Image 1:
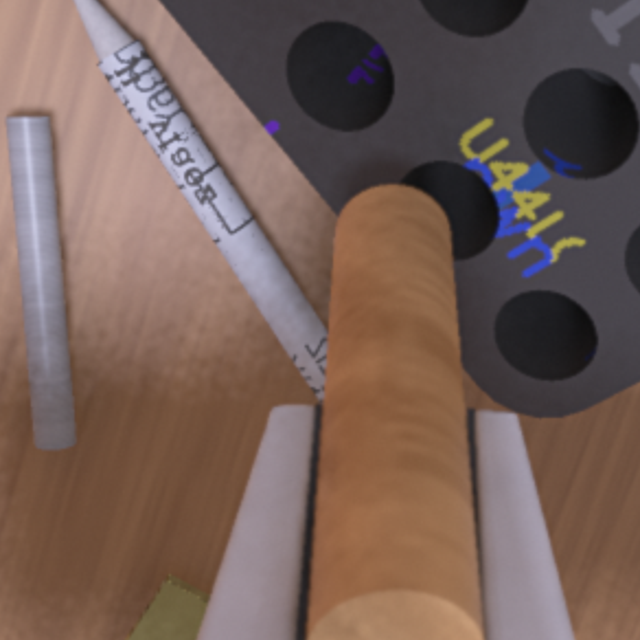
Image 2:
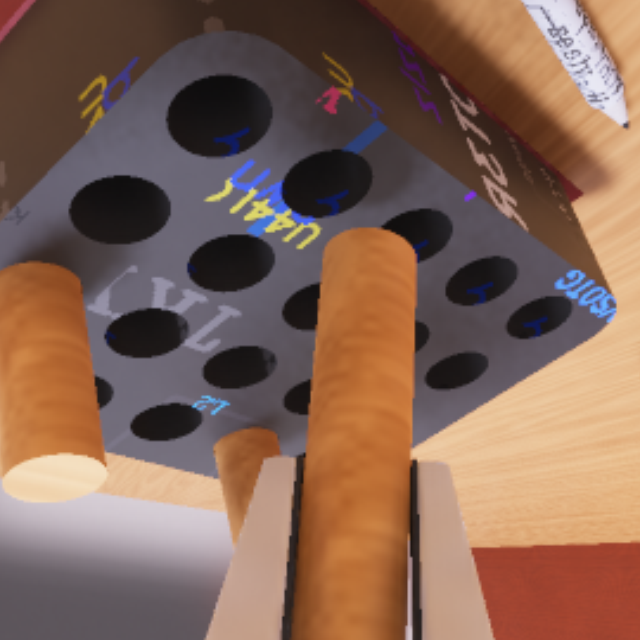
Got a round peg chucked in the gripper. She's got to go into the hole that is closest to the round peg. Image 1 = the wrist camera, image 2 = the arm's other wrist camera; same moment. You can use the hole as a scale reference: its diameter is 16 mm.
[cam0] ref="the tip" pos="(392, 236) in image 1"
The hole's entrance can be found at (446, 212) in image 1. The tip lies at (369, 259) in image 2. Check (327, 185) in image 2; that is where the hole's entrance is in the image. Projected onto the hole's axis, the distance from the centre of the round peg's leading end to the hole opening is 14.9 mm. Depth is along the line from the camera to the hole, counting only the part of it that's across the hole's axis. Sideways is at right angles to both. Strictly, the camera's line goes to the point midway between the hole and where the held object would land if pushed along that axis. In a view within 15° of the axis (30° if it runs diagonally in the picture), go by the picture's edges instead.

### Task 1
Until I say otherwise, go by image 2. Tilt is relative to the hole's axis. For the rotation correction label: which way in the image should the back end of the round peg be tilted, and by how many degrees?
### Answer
Right, 16°

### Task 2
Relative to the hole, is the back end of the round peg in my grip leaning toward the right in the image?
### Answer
No

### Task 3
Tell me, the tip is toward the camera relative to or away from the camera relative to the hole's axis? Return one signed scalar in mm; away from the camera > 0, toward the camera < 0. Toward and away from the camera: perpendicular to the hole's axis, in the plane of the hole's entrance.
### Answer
+4

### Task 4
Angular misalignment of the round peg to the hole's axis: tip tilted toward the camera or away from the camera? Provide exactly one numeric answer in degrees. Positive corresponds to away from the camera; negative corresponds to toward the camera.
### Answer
+5

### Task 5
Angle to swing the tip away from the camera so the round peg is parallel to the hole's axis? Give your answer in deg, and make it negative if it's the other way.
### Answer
-5

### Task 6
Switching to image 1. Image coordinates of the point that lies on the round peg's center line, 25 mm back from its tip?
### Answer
(393, 341)

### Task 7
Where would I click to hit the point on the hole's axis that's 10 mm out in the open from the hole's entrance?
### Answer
(428, 243)

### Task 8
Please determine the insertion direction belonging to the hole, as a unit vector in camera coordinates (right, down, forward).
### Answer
[0.25, -0.53, 0.81]

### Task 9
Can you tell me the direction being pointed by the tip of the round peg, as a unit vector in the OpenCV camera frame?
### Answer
[-0.04, -0.57, 0.82]

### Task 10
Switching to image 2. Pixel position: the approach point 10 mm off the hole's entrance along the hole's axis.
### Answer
(341, 229)

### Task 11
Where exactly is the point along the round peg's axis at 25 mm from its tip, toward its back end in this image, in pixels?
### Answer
(362, 385)

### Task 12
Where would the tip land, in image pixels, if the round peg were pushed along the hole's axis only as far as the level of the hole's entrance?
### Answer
(348, 193)

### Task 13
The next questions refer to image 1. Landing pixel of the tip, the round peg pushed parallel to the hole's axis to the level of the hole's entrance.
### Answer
(422, 190)

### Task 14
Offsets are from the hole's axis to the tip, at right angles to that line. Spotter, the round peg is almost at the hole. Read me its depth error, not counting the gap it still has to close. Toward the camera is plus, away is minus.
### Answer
+1 mm

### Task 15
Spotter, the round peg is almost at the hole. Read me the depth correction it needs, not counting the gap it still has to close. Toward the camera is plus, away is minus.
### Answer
-1 mm
